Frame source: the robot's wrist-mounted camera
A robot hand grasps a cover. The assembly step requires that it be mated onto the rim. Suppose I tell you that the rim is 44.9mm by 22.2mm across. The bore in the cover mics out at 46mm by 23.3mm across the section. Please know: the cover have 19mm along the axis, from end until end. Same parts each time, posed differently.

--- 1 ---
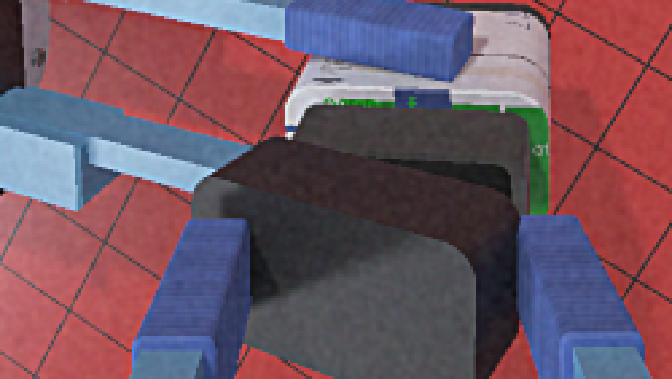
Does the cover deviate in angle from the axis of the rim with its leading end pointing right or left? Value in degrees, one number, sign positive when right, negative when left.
19
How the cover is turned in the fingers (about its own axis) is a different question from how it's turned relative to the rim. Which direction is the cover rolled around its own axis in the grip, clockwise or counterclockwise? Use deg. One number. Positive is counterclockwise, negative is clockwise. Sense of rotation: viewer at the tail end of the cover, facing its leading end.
-2
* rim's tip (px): [402, 208]
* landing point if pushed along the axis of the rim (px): [396, 175]
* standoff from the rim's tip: 18.6 mm

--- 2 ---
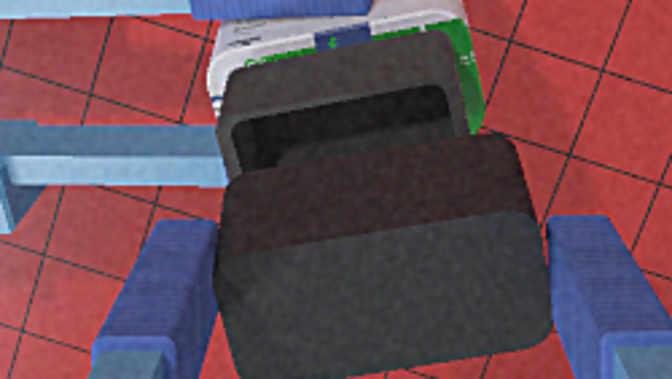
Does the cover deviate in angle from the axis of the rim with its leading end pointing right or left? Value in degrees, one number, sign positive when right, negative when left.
-1
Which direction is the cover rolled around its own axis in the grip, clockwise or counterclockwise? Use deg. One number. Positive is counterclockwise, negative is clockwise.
9
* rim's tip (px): [346, 148]
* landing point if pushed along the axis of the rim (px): [375, 154]
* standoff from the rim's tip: 17.1 mm
